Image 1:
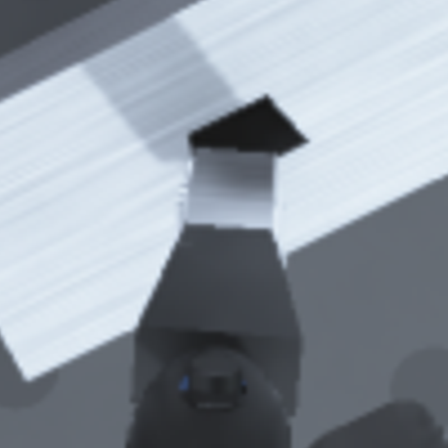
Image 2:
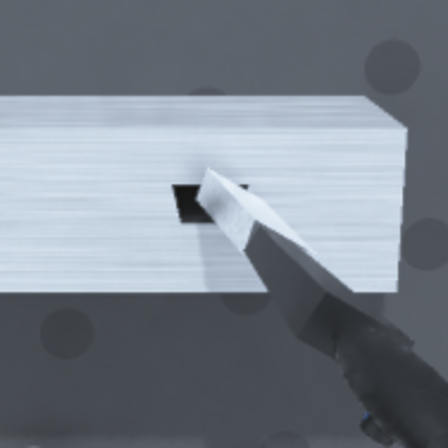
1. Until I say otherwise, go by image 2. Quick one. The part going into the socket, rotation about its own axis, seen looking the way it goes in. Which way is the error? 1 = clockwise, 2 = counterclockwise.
1

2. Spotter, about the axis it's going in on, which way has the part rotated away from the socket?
Clockwise

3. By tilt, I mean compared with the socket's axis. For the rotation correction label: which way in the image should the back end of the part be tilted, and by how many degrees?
Left, 5°

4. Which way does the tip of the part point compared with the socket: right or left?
Left

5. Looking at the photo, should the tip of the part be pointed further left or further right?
It should be pointed further right.

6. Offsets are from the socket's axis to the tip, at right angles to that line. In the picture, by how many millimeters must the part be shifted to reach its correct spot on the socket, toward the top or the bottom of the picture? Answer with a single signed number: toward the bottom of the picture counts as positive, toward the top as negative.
+1.5 mm

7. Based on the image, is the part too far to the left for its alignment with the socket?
No
